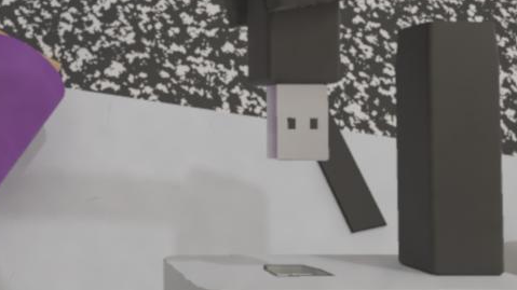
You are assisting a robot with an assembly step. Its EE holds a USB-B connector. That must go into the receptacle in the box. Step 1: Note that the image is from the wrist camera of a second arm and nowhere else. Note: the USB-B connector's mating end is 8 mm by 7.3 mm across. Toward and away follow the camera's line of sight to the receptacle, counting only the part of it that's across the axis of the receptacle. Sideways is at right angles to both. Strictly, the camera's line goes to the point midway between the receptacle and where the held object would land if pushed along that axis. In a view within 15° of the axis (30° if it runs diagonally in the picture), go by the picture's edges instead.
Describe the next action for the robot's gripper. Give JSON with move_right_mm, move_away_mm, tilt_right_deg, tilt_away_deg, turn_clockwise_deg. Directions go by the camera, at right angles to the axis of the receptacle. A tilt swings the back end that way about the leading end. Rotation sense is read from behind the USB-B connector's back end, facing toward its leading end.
{"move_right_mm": 0.0, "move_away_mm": 0.0, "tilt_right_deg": 0, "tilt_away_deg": 0, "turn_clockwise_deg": 0}

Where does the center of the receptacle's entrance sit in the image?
[294, 270]

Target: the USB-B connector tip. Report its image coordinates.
[293, 159]

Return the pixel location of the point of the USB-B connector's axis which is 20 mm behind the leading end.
[292, 35]

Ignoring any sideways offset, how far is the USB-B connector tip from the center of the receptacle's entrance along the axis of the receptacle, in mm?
17.5 mm

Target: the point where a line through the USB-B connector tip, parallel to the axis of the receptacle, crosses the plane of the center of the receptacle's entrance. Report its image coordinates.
[294, 270]

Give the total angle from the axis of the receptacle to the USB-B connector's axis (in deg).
0 degrees
